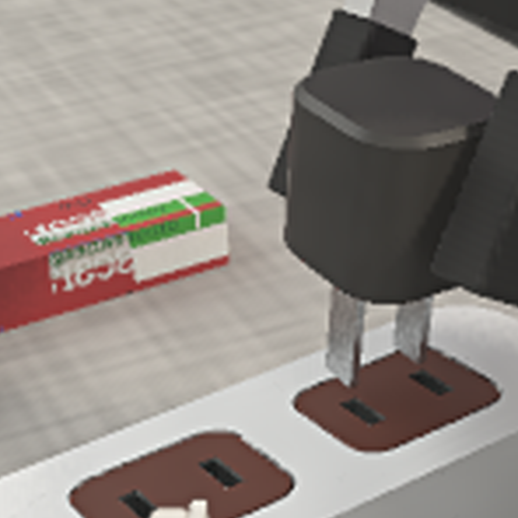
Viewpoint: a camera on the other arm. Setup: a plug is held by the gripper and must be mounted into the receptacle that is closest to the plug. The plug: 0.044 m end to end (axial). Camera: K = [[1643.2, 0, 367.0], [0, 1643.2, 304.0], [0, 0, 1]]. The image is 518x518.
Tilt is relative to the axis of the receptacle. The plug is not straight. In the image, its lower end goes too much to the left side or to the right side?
left
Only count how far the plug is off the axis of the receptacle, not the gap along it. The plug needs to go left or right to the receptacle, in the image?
Right
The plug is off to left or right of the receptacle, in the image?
Left
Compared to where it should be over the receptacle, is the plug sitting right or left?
left
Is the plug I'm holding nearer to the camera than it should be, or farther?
It's farther than it should be.
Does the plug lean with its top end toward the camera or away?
toward
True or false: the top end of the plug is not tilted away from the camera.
True
